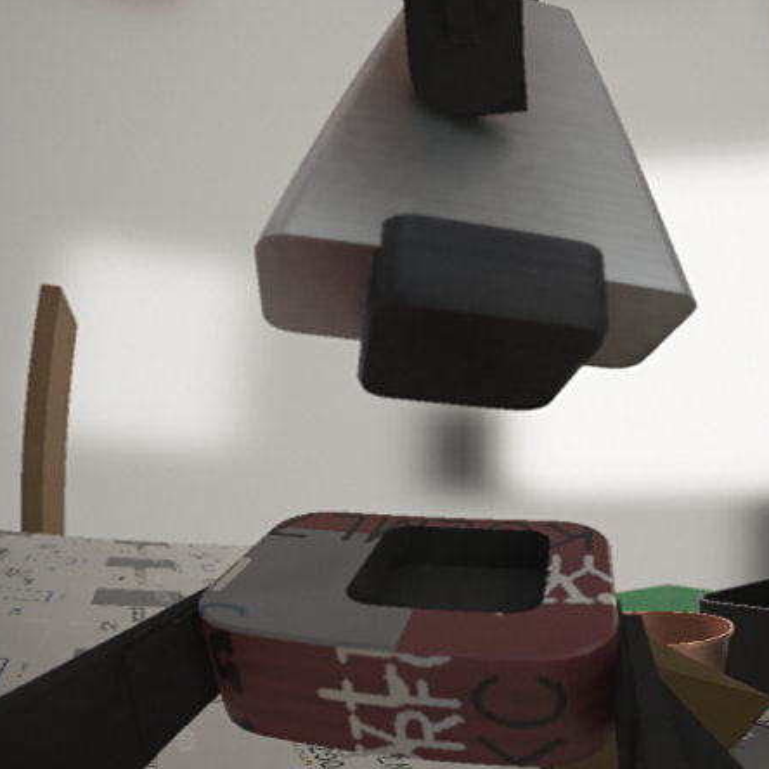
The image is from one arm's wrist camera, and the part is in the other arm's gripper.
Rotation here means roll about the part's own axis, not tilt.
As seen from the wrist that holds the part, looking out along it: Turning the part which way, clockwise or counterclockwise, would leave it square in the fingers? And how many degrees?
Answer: clockwise, 22 deg
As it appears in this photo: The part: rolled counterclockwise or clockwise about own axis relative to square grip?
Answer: clockwise
